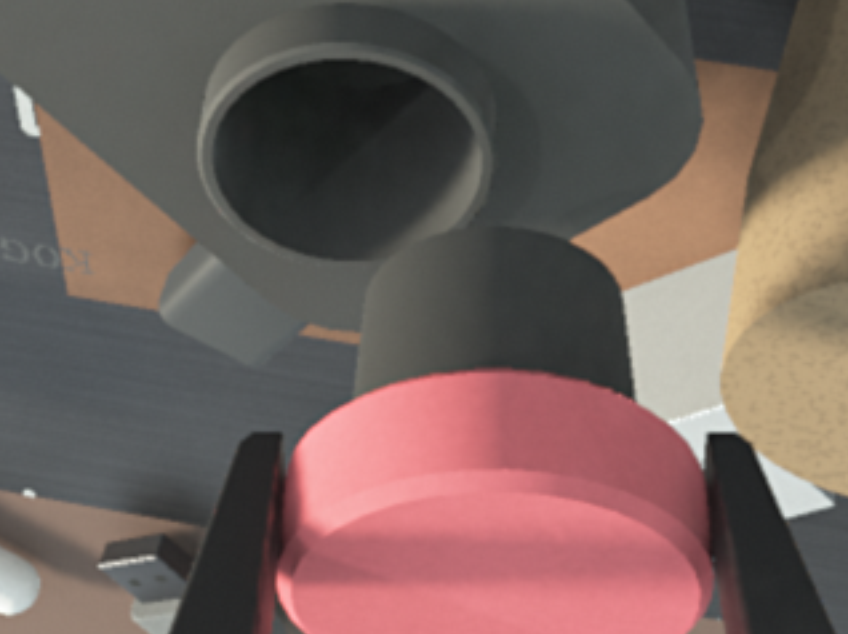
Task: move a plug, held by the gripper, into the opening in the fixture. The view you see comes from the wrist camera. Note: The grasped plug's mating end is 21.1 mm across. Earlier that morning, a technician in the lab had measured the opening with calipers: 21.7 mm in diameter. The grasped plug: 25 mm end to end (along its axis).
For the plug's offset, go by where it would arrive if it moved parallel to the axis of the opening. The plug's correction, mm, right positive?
-11.9 mm

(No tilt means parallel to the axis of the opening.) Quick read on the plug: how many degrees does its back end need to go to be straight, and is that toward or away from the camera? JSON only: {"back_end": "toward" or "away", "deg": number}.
{"back_end": "toward", "deg": 7}

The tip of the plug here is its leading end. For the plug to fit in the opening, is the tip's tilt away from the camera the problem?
No

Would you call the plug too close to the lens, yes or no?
No
